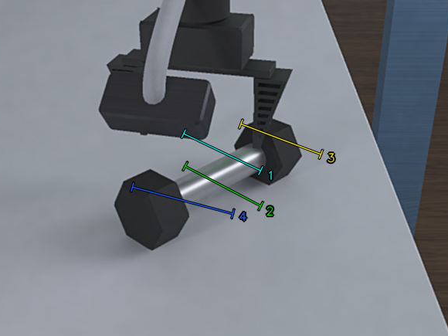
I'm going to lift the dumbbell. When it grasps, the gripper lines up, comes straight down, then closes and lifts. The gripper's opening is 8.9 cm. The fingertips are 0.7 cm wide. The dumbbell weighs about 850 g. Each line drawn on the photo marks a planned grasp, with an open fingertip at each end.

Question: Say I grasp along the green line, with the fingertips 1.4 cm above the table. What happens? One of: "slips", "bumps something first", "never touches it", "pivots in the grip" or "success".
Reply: success
